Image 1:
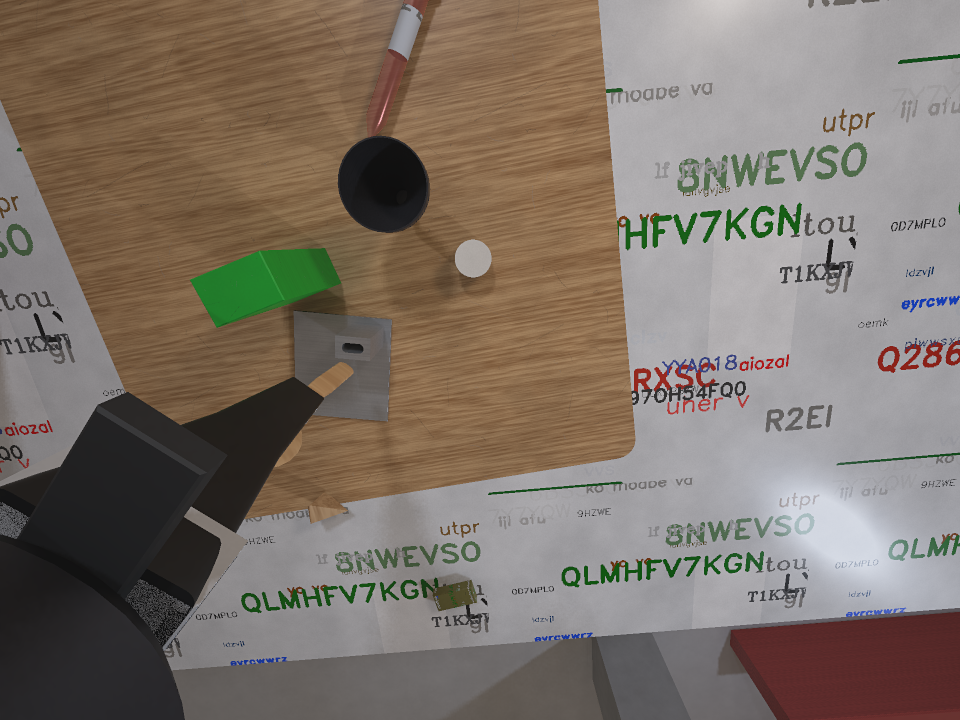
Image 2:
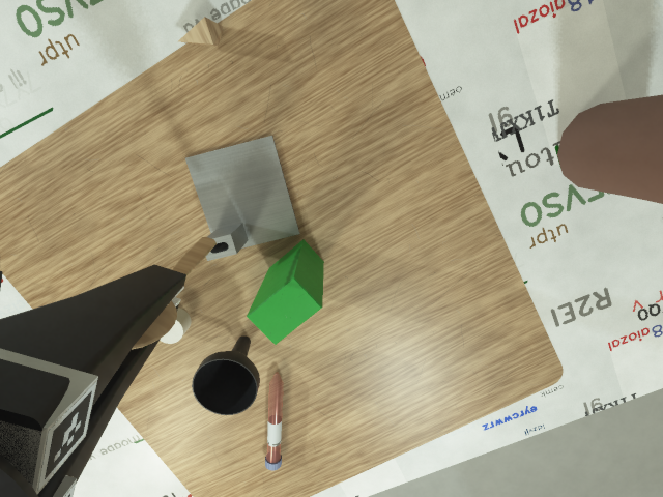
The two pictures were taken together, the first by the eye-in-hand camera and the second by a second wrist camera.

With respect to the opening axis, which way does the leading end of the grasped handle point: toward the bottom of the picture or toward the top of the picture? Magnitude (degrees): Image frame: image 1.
3° down

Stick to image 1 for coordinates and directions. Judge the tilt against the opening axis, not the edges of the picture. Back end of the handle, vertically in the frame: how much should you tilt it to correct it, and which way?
3°, down

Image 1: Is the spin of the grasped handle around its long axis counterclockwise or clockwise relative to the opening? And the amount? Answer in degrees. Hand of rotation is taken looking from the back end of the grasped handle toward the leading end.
33° clockwise

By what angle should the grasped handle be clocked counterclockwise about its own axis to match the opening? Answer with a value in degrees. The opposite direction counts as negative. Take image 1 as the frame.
33

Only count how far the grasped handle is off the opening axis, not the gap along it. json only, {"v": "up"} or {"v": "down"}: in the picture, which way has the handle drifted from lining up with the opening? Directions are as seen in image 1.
{"v": "down"}

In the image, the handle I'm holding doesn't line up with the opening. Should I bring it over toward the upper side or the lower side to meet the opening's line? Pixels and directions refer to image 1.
upper

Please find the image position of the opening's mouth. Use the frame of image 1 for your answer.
(352, 348)

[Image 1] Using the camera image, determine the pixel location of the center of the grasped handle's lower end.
(347, 366)

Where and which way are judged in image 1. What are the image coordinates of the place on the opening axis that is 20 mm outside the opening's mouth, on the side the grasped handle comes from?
(342, 356)

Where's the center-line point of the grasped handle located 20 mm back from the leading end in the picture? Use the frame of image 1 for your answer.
(337, 375)

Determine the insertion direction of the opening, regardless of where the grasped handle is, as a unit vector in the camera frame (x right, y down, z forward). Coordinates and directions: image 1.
[-0.01, -0.27, 0.96]

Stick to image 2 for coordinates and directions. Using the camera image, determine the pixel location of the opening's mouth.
(218, 247)

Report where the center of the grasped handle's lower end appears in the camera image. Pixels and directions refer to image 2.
(209, 239)

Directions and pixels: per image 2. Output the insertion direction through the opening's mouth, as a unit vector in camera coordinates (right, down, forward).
[-0.01, -0.27, 0.96]

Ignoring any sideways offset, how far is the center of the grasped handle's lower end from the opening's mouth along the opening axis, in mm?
10 mm

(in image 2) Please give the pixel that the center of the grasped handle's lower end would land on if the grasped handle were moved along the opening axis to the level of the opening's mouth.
(214, 235)

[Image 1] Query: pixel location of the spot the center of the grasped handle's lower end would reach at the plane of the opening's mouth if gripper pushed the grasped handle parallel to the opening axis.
(352, 362)
